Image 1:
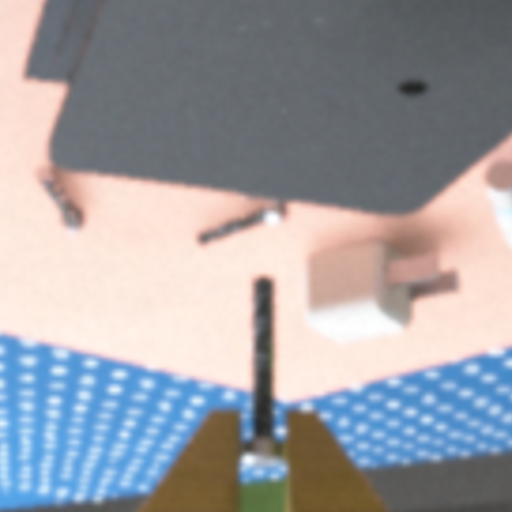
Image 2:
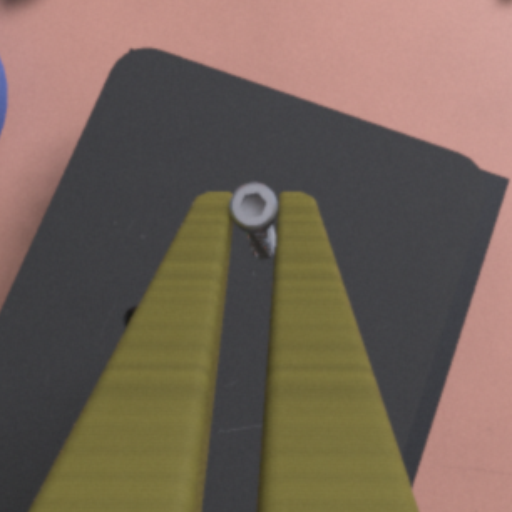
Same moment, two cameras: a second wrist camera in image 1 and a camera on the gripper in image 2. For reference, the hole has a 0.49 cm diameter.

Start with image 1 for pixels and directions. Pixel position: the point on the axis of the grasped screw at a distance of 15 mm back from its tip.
(263, 374)

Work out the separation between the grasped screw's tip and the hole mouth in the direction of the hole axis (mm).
30

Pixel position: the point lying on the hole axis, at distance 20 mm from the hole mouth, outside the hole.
(420, 202)

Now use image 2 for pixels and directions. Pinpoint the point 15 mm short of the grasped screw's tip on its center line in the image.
(258, 226)

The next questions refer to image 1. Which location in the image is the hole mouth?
(413, 87)

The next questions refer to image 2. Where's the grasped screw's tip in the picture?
(264, 247)

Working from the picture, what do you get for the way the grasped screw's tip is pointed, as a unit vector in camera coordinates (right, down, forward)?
[-0.01, 0.36, 0.93]

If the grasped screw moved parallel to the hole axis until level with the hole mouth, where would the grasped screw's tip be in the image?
(272, 280)

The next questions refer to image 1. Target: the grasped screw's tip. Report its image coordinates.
(263, 279)

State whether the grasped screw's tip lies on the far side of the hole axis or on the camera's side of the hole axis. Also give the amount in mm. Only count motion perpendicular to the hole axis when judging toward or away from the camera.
5 mm to the far side

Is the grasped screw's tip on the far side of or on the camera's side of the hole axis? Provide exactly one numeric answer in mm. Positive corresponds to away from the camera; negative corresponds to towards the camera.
5

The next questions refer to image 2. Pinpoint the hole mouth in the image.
(137, 320)

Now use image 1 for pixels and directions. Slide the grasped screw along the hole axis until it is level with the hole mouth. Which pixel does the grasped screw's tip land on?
(263, 107)

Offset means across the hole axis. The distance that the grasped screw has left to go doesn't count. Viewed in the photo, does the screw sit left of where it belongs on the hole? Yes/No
Yes

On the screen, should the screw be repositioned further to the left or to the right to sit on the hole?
It should be repositioned further to the right.

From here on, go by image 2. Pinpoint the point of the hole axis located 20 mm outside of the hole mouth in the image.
(117, 303)

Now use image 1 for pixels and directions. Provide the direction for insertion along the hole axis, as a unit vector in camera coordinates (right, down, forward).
[0.00, -0.98, 0.22]

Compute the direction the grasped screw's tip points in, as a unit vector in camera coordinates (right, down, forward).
[0.00, -0.98, 0.22]
